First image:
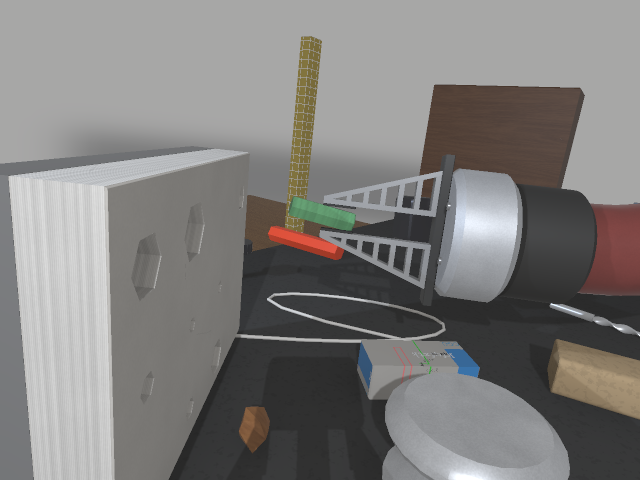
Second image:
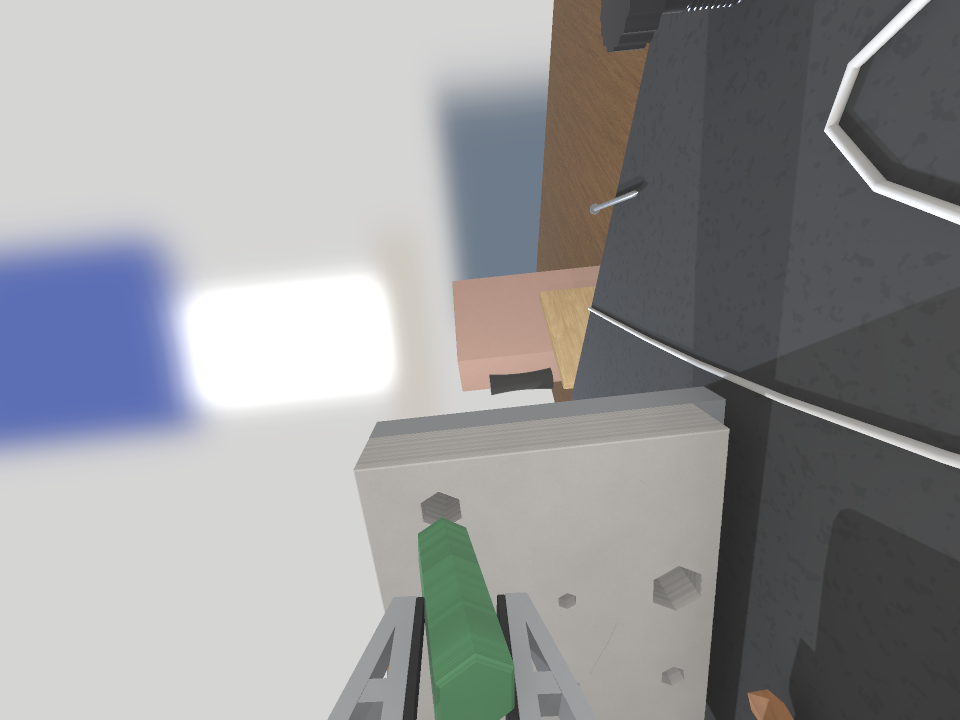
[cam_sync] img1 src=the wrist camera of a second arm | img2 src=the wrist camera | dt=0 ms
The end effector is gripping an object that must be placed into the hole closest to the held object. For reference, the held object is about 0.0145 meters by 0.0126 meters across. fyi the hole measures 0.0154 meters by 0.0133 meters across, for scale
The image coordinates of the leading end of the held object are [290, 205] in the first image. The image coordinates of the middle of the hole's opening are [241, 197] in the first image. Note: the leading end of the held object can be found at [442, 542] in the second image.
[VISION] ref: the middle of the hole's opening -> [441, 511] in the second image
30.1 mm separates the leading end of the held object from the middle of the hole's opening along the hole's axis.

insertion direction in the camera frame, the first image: [-0.99, -0.11, 0.00]
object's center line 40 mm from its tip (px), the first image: [347, 221]
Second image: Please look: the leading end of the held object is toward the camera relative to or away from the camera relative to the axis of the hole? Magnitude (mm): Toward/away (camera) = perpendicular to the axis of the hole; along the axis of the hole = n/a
toward, 14 mm
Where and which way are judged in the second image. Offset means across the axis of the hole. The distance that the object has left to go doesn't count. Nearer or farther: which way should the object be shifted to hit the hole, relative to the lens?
Farther
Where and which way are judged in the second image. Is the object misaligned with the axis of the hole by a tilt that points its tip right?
no
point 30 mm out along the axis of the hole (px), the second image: [434, 583]
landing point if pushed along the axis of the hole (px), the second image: [447, 477]
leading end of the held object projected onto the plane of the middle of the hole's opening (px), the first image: [245, 200]
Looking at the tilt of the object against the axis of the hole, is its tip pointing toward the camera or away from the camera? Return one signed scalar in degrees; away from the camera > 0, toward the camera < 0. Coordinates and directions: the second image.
11
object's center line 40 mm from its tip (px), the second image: [472, 679]
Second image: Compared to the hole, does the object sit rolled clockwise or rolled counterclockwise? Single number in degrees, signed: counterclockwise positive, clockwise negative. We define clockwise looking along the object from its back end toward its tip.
-6
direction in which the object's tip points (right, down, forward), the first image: [-0.95, -0.26, -0.20]
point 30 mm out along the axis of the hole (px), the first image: [289, 202]
